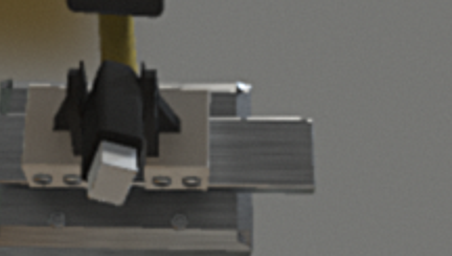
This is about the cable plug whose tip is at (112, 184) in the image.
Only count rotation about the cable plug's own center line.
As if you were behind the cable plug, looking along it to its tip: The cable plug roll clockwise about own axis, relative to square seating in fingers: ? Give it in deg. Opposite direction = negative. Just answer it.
-19
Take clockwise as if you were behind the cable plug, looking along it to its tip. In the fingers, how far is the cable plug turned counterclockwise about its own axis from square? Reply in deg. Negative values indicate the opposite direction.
19
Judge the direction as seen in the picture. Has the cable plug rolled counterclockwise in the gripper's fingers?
No
